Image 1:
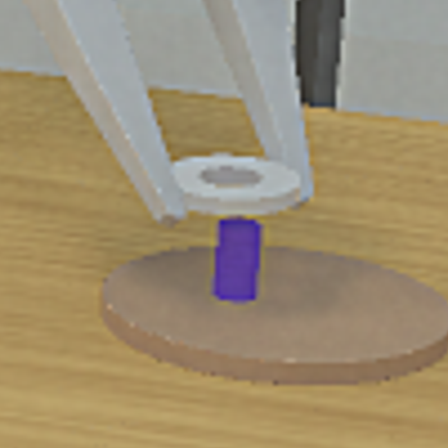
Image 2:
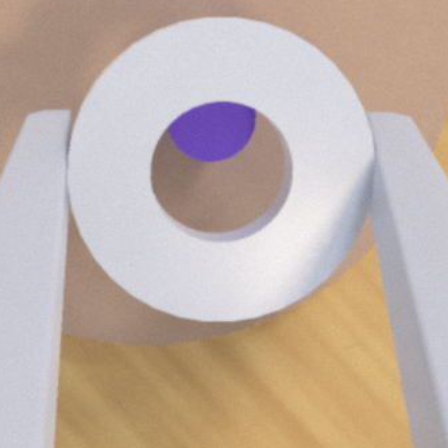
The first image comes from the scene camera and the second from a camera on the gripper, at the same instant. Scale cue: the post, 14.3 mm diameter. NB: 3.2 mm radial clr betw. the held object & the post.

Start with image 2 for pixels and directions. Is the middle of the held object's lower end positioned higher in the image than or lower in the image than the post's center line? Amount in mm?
6 mm lower
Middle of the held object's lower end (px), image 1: [230, 193]
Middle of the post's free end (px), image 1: [240, 224]
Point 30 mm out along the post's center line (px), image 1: [247, 132]
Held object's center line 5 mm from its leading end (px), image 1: [230, 178]
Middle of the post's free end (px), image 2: [211, 117]
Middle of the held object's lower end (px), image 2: [216, 165]
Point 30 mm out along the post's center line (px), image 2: [229, 149]
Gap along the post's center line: 9 mm
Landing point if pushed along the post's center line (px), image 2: [211, 155]
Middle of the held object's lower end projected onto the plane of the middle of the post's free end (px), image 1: [228, 219]
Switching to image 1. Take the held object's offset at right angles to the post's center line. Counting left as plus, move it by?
-4 mm
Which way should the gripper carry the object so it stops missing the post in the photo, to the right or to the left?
It should carry it to the right.
